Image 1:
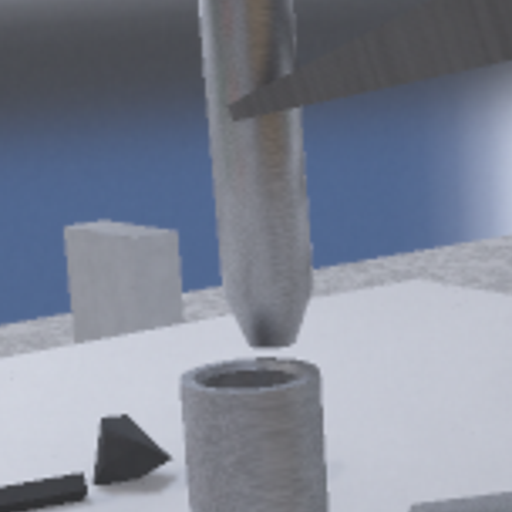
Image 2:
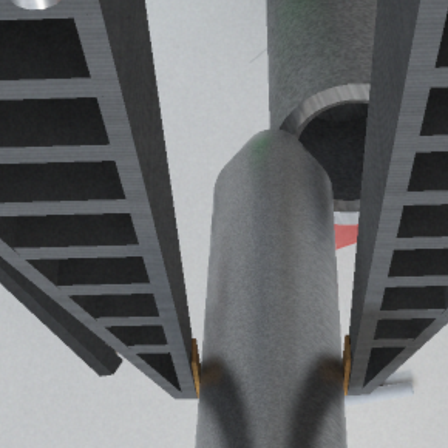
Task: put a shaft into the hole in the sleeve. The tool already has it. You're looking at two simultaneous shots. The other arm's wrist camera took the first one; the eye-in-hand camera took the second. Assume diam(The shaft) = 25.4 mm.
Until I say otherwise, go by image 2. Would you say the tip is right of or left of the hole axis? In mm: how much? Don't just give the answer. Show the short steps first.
Tip at (273, 154), hole at (352, 158)
Gap along the axis ≈ 4.0 mm
Pushed straight in, it lands at (273, 144)
Its miss has a component of 78.3 px left
Scale that way ≈ 4.39 px/mm
Offset = 78.3 / 4.39 = 17.8 mm
So: 17.8 mm left
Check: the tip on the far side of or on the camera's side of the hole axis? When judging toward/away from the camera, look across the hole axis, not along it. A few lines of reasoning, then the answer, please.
Image 2: tip at (273, 154), hole at (352, 158)
Image 1: tip at (272, 344), hole at (249, 374)
Let g be the gap along the axis, d the offset away from image 2's camera, and s the offset to the right in image 2
s ≈ -17.8 mm
In image 2 it looks -3.6 mm out along the axis: 0.57 g + 0.82 d + 0.06 s = -3.6
In image 1 it looks 8.2 mm out along the axis: 0.97 g + 0.01 d - 0.24 s = 8.2
Solving: g = 4.1 mm, d = -5.9 mm
So: camera's side
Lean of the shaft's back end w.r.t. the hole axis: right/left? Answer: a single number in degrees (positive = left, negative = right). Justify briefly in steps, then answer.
Tip at (273, 154)
50 mm back along its center line: (272, 309)
If it were straight, that would be at (278, 306)
The difference has a component of 6.3 px left
At about 5.26 px/mm, that's 6.3 / 5.26 = 1.2 mm
Its back end leans asin(1.2 / 50) = 1° that way, so its tip points right
So: 1
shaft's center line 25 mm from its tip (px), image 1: (265, 256)
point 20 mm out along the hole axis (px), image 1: (244, 301)
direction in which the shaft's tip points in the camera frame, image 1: [0.09, 0.98, 0.15]
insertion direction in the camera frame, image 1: [0.08, 0.98, 0.18]
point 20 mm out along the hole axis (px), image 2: (359, 212)
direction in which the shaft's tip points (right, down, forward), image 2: [0.01, -0.76, 0.65]
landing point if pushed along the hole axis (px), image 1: (273, 357)
